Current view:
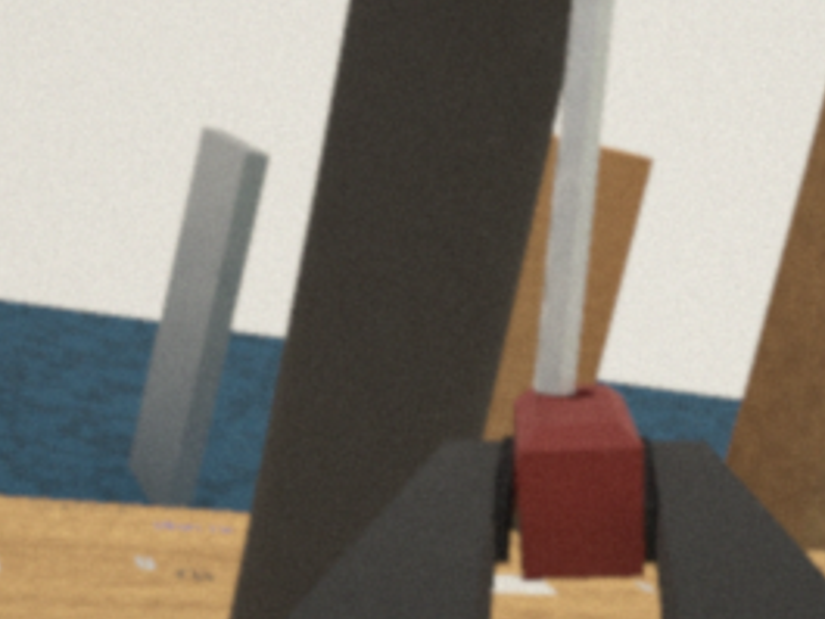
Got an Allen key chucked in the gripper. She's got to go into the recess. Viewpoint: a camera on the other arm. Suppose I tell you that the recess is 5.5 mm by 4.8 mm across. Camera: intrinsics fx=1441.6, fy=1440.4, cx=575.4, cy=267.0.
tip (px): (553, 393)
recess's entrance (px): (573, 393)

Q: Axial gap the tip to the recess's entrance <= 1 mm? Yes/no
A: yes
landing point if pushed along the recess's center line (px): (553, 396)
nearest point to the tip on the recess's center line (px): (573, 390)

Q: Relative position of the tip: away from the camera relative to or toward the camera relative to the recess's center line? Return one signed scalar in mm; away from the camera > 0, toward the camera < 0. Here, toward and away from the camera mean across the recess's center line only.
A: -1.2

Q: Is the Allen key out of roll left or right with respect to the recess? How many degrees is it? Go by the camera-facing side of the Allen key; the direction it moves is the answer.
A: Unclear from this view: somewhere between 22 degrees left and 13 degrees right. I'd look again from closer, or from another side.

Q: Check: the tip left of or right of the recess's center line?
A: left

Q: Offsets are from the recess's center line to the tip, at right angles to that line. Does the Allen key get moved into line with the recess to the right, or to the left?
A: right

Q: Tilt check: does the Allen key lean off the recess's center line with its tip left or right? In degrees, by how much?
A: left, 6 degrees

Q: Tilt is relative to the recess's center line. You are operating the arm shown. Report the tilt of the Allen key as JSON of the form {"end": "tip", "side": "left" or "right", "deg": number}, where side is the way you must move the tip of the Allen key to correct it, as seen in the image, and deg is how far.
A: {"end": "tip", "side": "right", "deg": 6}

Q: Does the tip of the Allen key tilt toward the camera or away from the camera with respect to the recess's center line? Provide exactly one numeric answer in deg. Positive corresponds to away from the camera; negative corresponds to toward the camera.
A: -3

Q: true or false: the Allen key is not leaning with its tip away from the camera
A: true
